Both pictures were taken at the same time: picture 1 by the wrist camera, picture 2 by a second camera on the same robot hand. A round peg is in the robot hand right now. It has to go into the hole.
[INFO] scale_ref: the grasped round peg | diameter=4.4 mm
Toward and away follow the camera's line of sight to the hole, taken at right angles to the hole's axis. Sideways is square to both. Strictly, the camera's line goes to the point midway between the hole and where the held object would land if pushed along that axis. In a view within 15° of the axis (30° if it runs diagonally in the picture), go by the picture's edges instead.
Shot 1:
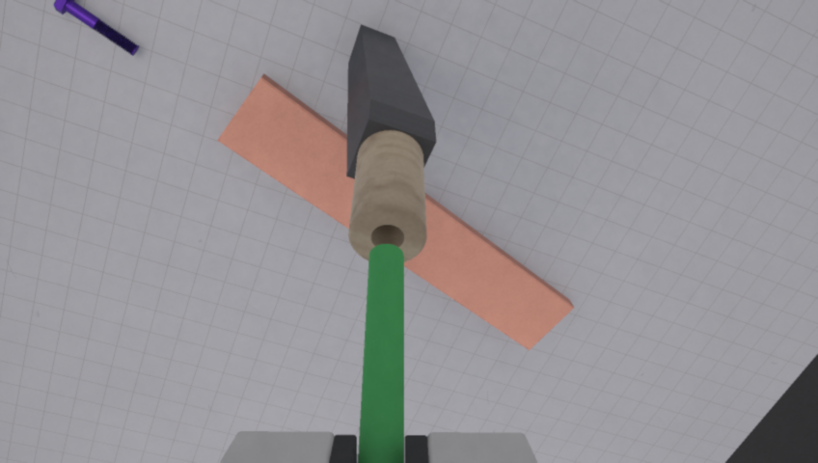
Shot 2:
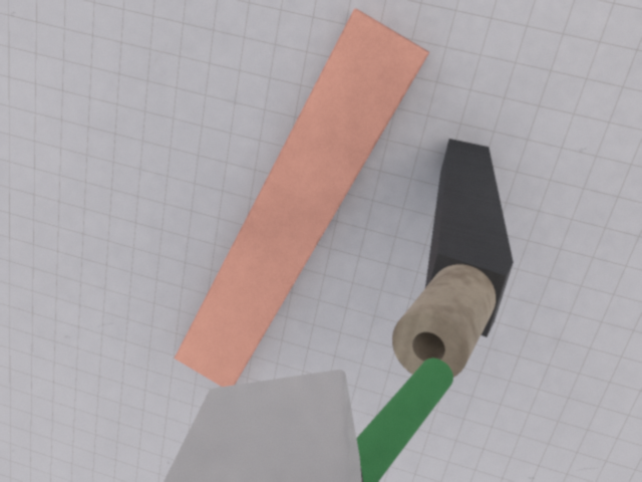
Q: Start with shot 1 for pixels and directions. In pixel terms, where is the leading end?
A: (386, 255)
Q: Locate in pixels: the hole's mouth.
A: (387, 237)
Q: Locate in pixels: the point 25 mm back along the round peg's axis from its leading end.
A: (381, 448)
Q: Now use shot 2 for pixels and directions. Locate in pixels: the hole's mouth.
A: (428, 347)
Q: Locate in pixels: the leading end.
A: (436, 374)
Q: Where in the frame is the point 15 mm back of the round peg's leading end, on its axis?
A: (384, 438)
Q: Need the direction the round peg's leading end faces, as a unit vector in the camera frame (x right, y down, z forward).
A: [0.52, -0.29, 0.80]
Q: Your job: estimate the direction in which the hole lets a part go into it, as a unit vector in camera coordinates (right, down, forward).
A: [0.42, -0.29, 0.86]
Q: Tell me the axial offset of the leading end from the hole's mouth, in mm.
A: 7 mm
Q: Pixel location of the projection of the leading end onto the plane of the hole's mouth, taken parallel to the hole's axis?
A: (451, 348)
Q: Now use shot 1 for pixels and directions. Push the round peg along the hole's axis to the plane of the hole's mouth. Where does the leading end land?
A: (387, 219)
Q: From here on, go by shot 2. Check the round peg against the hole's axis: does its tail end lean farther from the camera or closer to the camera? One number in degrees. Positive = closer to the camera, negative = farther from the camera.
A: -4
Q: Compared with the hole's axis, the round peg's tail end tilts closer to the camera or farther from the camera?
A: Farther
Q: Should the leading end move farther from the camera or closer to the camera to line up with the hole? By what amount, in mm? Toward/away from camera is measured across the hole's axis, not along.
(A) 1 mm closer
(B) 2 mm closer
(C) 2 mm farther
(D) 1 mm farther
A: C
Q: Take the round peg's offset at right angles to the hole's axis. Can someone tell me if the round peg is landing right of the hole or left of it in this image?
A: It's landing right of it.
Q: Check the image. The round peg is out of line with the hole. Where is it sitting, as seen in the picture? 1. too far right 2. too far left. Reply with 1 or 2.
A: 1
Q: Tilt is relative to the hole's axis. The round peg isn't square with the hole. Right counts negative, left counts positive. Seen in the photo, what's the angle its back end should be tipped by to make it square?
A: -5°
